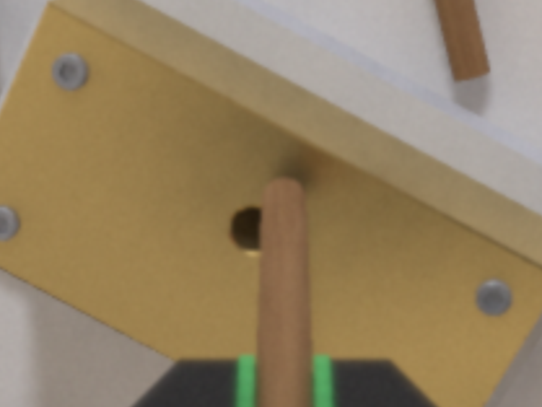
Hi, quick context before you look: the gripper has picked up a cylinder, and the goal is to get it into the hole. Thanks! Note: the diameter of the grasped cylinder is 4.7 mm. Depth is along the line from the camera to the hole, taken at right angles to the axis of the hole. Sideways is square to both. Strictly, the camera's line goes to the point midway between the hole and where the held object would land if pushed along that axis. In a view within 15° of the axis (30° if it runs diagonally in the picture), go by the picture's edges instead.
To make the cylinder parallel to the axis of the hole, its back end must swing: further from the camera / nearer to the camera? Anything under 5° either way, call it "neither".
neither
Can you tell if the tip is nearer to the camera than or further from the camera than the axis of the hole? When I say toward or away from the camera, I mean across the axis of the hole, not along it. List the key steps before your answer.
Tip at (284, 198), hole at (253, 230)
Gap along the axis ≈ 3.9 mm
Pushed straight in, it lands at (289, 189)
Its miss has a component of 53.2 px nearer to the camera
Scale that way ≈ 8.76 px/mm
Offset = 53.2 / 8.76 = 6.1 mm
Answer: nearer
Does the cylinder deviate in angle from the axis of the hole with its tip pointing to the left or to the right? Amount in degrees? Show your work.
Tip at (284, 198)
30 mm back along its center line: (284, 320)
If it were straight, that would be at (233, 285)
The difference has a component of 62.3 px to the right
At about 11.5 px/mm, that's 62.3 / 11.5 = 5.4 mm
Its back end leans asin(5.4 / 30) = 10° that way, so its tip points to the left
Answer: left, 10°
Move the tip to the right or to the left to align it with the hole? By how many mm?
left, 1.1 mm
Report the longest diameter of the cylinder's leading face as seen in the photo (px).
44 px
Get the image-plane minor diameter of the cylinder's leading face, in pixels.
41 px
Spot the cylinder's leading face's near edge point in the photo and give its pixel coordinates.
(295, 180)
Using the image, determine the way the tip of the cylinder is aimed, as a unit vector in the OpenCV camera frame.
[0.00, -0.42, 0.91]
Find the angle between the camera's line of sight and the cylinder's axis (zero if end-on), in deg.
21°
